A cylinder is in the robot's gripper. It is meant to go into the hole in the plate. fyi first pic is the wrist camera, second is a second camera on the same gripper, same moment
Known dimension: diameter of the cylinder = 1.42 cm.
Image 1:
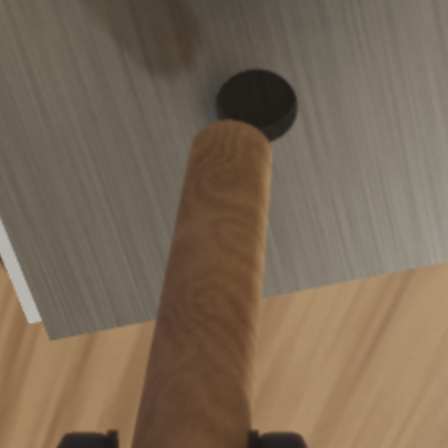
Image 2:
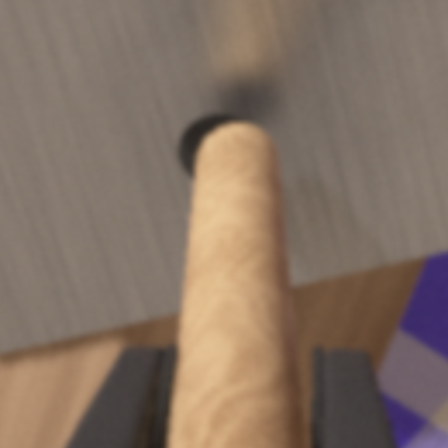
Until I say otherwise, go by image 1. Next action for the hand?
Tilt the cylinder's back end 4° to the right and 8° nearer to the camera, pivoting on its tip. Move the cylinder 4.4 mm to the right and 3.9 mm nearer to the camera. Then slide it straight in.
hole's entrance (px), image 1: (256, 107)
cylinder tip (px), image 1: (230, 154)
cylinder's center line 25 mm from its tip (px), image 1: (217, 250)
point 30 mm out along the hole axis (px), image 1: (257, 188)
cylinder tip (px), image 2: (238, 163)
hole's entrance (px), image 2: (218, 150)
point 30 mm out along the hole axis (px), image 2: (202, 250)
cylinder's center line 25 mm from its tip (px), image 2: (238, 229)
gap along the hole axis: 11.1 mm
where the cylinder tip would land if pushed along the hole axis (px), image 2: (242, 131)
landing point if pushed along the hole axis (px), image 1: (231, 126)
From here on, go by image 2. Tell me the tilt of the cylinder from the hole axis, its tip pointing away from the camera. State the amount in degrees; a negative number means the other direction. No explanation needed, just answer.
9
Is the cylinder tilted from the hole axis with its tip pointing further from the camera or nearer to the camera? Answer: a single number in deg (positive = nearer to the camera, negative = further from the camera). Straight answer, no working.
-9
